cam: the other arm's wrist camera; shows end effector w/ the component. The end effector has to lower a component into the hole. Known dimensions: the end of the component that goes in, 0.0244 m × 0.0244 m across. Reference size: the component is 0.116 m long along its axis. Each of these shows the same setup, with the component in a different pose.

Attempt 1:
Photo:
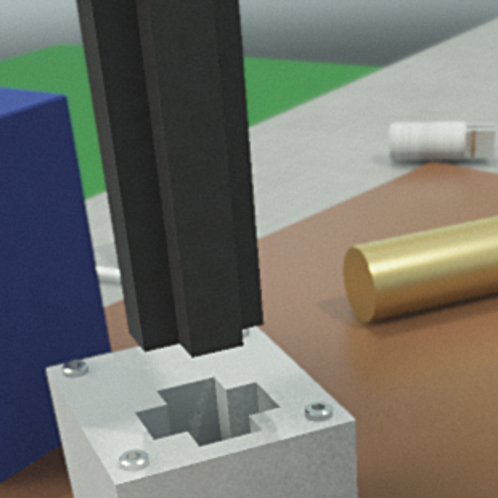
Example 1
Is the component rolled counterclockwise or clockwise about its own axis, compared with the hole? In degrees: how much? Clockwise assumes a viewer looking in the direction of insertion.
0°

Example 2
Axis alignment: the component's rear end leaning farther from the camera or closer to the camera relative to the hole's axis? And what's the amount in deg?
0°

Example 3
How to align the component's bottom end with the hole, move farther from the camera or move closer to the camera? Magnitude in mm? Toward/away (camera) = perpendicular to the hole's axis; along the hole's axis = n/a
0.5 mm farther

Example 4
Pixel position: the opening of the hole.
x=207, y=409

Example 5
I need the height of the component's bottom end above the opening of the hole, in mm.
18.1

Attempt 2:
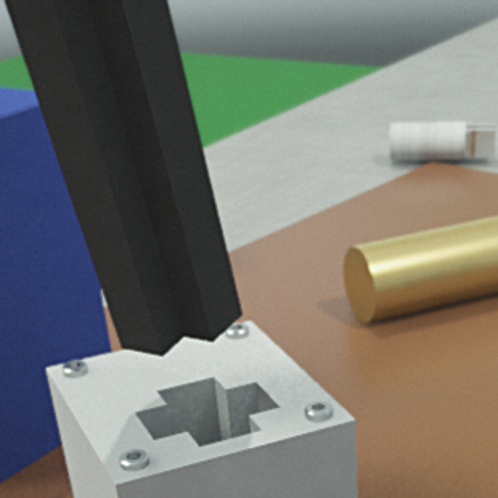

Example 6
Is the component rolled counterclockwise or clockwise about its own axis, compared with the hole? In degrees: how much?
33° counterclockwise

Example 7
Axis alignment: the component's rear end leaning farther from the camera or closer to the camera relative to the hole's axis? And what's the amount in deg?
6° closer

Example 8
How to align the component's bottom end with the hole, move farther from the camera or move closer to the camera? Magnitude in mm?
4.2 mm closer

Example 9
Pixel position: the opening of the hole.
x=207, y=409

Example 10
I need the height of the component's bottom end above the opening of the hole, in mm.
18.3

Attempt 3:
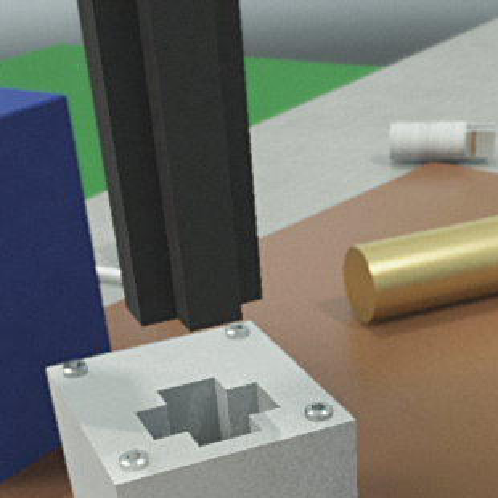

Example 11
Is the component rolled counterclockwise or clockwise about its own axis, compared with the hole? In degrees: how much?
0°

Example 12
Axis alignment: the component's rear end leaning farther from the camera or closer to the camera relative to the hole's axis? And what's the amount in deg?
0°

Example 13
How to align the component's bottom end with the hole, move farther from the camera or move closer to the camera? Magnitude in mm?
0.0 mm

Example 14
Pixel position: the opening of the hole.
x=207, y=409

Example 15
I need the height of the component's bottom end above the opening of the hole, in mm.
23.0

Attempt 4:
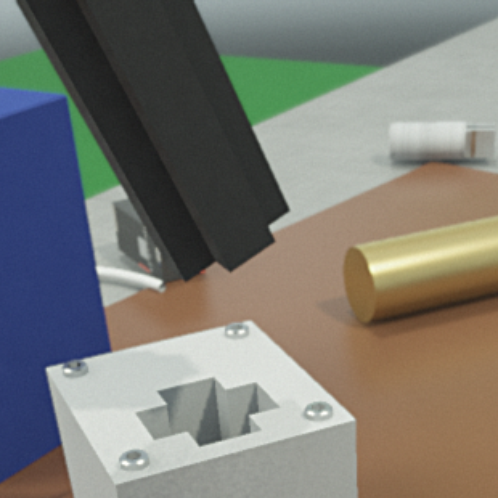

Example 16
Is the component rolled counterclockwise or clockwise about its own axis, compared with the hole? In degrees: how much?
1° counterclockwise

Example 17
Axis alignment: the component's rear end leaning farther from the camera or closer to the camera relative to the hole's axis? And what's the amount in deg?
7° closer

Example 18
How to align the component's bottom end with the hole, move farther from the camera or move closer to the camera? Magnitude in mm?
7.4 mm closer

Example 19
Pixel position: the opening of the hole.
x=207, y=409

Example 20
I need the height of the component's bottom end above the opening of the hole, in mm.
32.3

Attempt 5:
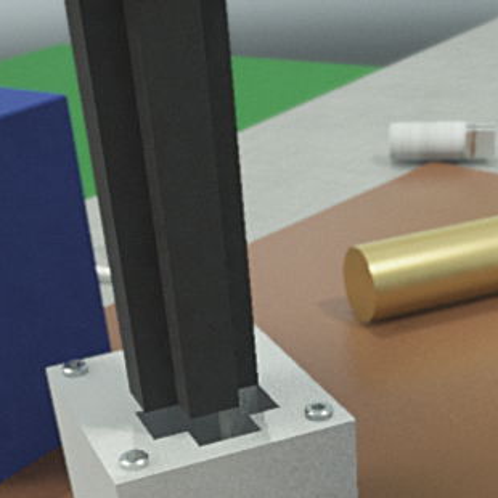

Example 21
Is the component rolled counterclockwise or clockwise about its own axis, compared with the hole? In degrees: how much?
0°

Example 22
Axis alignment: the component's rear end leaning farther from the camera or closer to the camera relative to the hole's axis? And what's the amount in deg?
0°

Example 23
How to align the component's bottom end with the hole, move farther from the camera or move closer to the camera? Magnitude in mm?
1.0 mm closer

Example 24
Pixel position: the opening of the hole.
x=207, y=409

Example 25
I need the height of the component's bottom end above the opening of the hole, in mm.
4.7

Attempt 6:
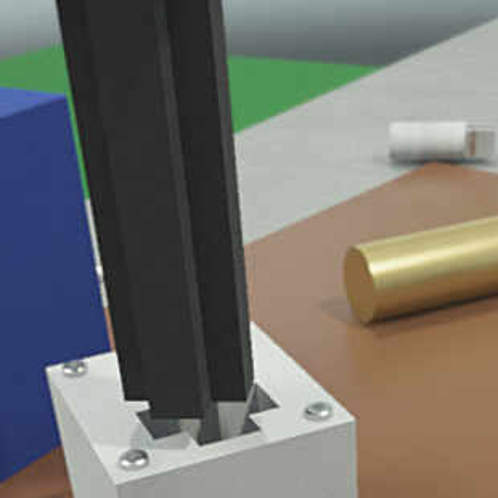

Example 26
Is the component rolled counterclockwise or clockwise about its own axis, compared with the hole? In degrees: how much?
31° clockwise

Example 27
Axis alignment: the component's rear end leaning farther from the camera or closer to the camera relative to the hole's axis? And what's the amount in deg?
0°

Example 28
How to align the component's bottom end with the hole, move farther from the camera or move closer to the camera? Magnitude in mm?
4.4 mm farther

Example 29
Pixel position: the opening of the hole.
x=207, y=409

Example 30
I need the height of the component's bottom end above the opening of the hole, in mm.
7.2

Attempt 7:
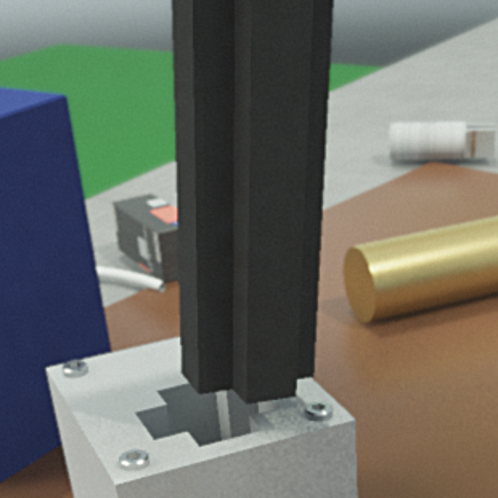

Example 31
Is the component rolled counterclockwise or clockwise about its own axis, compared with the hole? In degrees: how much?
0°

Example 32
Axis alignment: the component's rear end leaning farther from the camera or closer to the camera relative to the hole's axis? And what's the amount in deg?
2° farther

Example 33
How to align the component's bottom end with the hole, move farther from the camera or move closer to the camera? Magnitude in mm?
2.9 mm farther

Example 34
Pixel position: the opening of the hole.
x=207, y=409

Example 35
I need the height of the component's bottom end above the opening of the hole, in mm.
8.3

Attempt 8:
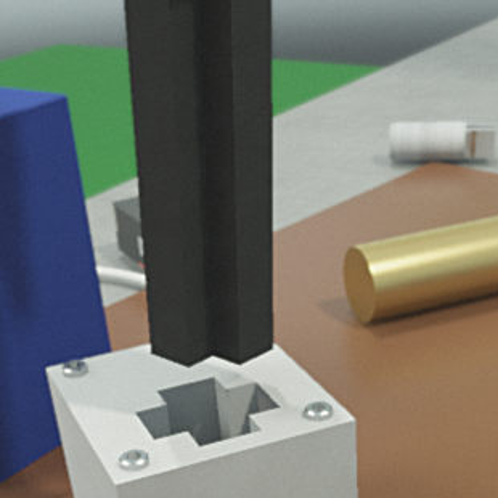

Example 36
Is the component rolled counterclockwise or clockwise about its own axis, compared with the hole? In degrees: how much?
27° counterclockwise

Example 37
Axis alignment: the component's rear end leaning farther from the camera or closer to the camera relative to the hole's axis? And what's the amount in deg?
1° farther

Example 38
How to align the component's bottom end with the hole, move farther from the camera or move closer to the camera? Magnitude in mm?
6.4 mm closer

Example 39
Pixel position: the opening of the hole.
x=207, y=409

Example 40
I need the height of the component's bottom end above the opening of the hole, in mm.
11.9
